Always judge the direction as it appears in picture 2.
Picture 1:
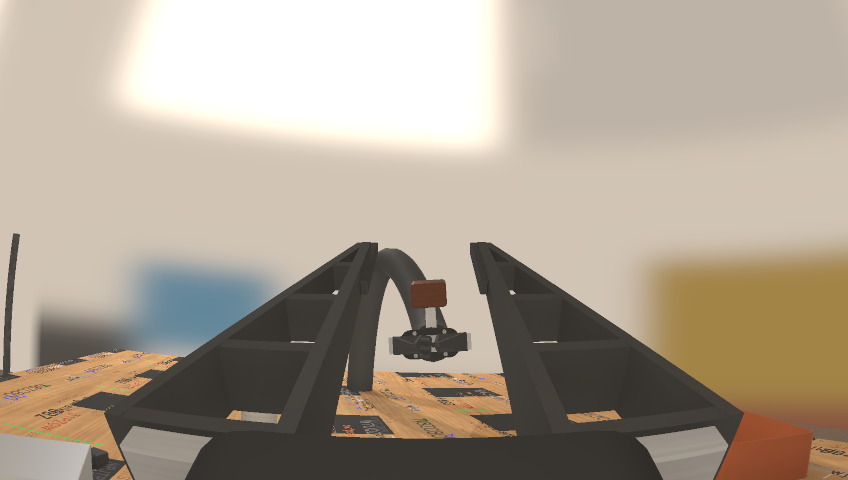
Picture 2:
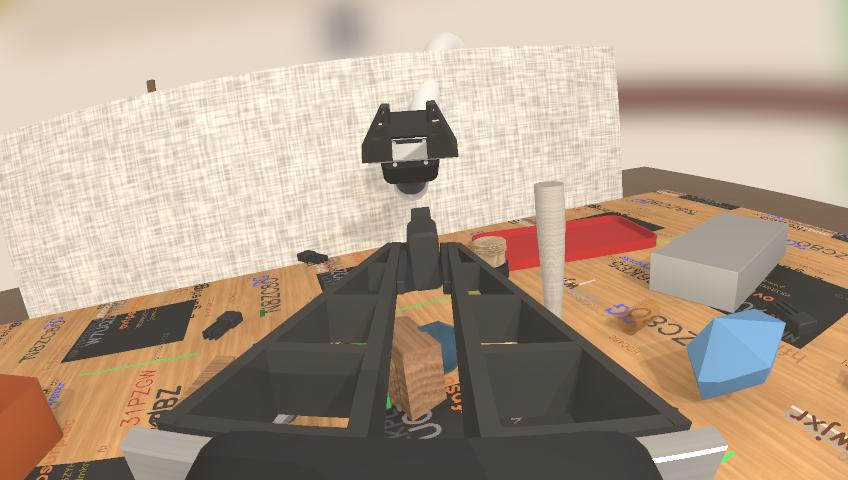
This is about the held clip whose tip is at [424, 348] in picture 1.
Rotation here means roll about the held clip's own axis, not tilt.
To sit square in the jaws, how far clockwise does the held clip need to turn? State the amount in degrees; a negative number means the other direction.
6
